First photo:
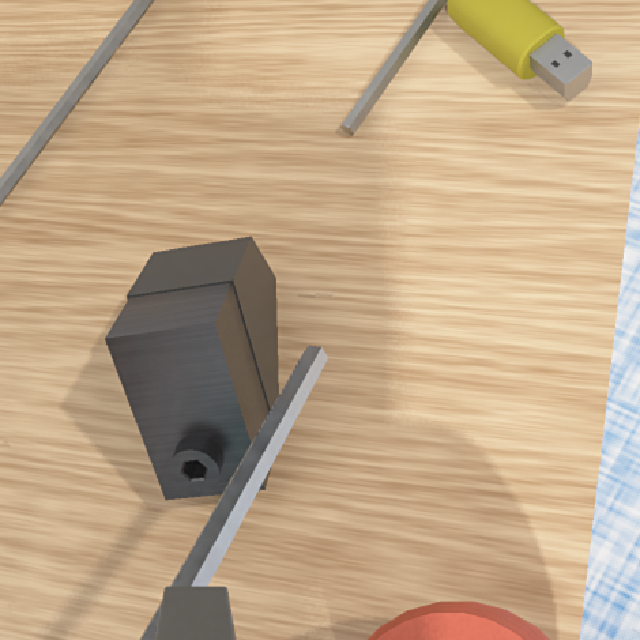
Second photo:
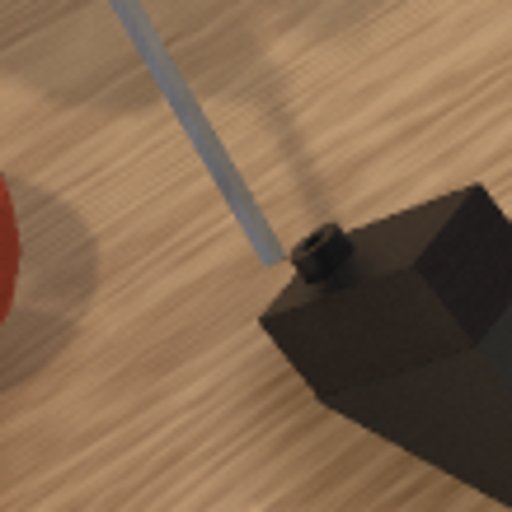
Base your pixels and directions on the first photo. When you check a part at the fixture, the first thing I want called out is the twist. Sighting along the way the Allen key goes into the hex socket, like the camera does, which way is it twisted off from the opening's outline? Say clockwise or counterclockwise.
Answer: clockwise
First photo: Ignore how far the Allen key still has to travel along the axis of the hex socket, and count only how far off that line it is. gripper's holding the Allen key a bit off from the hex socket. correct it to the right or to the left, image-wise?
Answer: to the left
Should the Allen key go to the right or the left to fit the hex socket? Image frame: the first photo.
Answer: It should go to the left.
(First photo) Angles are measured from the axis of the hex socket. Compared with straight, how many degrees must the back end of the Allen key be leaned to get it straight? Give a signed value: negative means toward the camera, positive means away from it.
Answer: -5°
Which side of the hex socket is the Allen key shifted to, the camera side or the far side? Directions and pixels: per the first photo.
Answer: The camera side, 40.8 mm.
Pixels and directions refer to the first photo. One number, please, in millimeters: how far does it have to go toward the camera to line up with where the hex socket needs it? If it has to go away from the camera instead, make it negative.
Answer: -40.8 mm
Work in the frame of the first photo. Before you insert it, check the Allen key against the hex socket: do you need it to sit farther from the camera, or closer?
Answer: Farther
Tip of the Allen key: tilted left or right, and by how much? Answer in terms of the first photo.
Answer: Right by 9°
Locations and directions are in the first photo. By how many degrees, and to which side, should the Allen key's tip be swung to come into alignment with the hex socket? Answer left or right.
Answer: 9 degrees, left
